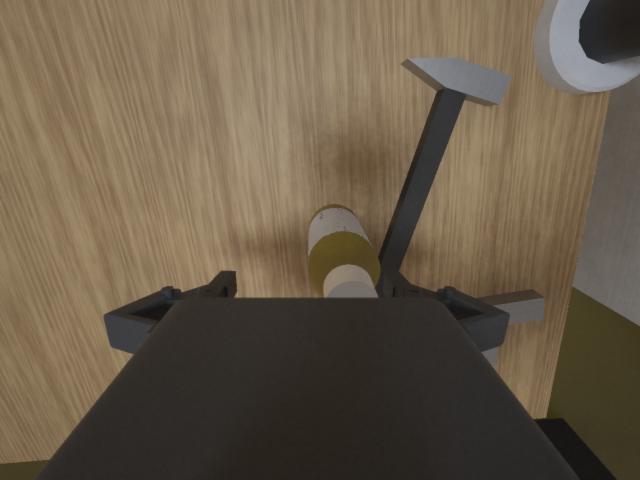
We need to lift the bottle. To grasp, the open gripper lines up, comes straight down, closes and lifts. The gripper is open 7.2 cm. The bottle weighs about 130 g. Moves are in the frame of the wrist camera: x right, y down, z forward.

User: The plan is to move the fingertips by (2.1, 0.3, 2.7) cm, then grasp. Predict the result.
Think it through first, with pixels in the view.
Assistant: Open fingertips: (285, 279) and (409, 279)
Their height above the table: 11.3 cm
Way in: clear.
The fingers overlap it by 2.3 cm from their tips.
Width at the pads: 2.8 cm
Once gripped, the pads press on it head-on.
Weight: about 130 g
Center of mass: (339, 251), 0.3 cm horizontally from the middle of where it's gripped
The pads can hold that.
Answer: It's held firmly, and lifts cleanly.

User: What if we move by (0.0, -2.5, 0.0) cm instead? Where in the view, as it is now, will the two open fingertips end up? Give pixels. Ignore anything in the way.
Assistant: (236, 230) and (383, 231)

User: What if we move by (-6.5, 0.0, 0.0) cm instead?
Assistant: (103, 280) and (252, 281)

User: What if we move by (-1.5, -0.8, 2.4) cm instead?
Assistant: (221, 260) and (349, 261)

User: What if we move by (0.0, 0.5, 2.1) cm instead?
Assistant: (246, 286) and (376, 286)

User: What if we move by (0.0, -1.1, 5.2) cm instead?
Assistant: (257, 254) and (367, 254)

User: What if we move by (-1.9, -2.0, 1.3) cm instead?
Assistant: (208, 240) and (343, 240)

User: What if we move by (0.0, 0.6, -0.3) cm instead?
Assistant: (234, 293) and (384, 293)

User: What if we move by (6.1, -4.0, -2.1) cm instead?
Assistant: (368, 192) and (535, 193)
